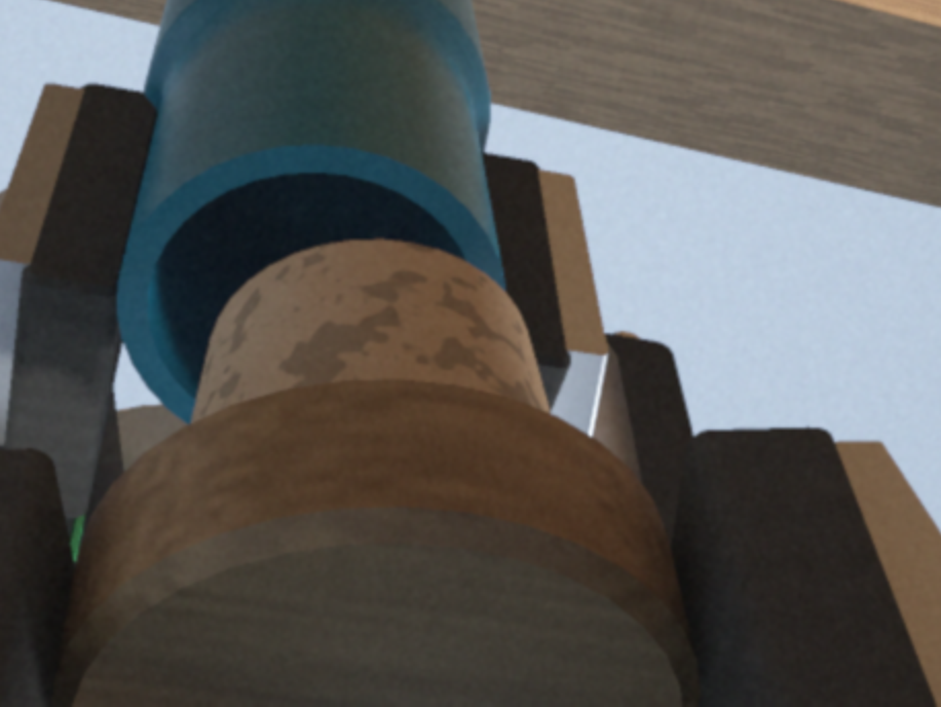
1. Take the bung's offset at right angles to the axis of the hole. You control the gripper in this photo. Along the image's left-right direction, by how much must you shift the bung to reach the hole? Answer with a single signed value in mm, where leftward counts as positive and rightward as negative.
+3.7 mm

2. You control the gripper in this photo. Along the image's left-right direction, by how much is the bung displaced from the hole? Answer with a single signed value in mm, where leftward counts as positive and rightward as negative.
-3.7 mm

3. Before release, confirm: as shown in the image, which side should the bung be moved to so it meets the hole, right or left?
Left

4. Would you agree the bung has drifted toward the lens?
Yes

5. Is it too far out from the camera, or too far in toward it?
Too far in toward the camera, 3.1 mm.

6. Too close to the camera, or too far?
Too close.

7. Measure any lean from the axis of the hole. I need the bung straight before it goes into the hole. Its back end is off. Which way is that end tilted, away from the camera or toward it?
Away from the camera.

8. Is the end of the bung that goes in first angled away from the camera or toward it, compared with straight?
toward

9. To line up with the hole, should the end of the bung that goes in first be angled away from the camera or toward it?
away
